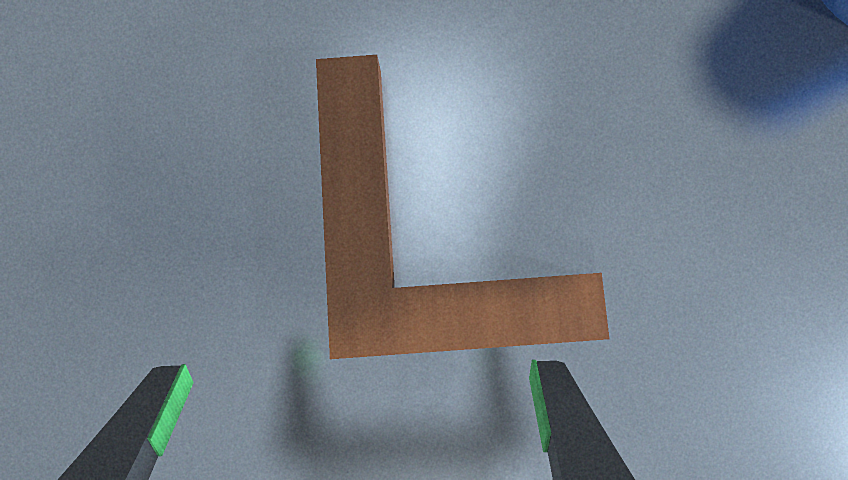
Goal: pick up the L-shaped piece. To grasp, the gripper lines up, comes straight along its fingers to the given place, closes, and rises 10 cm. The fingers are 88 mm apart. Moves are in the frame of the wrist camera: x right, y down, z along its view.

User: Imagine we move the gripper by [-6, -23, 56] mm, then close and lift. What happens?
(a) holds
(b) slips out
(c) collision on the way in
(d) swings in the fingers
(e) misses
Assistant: c

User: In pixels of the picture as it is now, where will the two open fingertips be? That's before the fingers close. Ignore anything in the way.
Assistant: [241, 271] and [482, 267]
